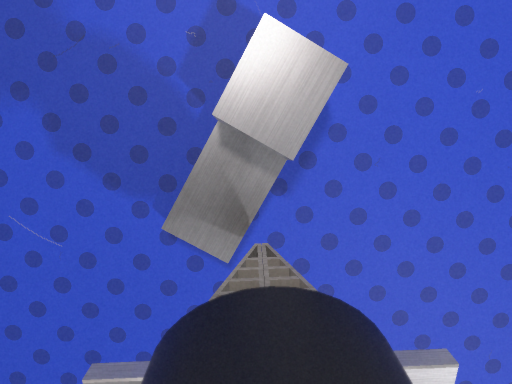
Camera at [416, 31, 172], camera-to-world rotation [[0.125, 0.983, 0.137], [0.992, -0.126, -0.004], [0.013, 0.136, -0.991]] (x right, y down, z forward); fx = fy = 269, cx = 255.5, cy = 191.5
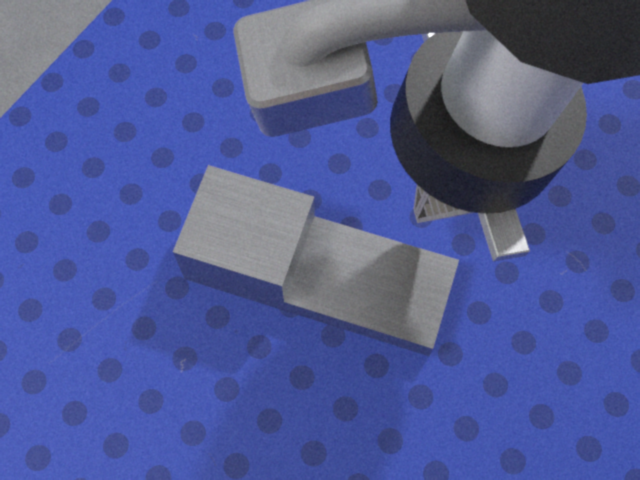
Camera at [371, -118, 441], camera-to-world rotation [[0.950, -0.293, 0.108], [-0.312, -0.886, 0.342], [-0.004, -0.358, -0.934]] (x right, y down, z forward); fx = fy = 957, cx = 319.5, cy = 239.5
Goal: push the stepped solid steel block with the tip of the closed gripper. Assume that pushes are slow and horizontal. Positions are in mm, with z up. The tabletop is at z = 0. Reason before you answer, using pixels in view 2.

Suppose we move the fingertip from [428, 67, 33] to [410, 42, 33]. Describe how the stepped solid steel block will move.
Center of mass: [291, 255]
Path: [316, 166] to [295, 225]
The line of the push goes through the center of mass.
That leaves almost no lever to turn it.
Answer: It slides along with almost no turn.
